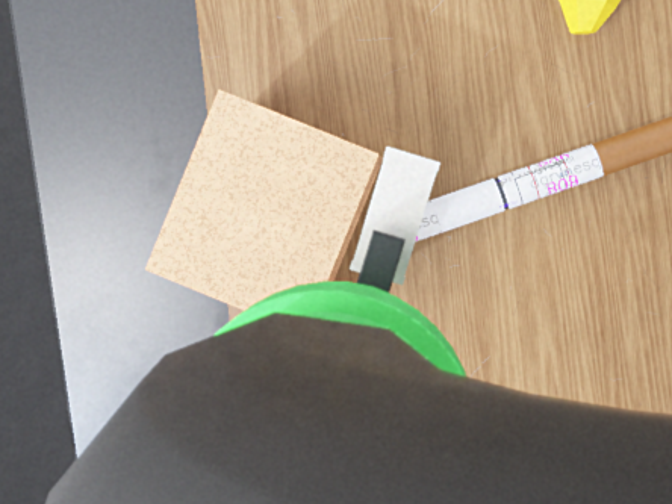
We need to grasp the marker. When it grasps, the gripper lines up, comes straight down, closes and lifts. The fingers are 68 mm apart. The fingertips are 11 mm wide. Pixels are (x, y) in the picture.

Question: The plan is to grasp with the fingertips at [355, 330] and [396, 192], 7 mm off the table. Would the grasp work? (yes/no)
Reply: no
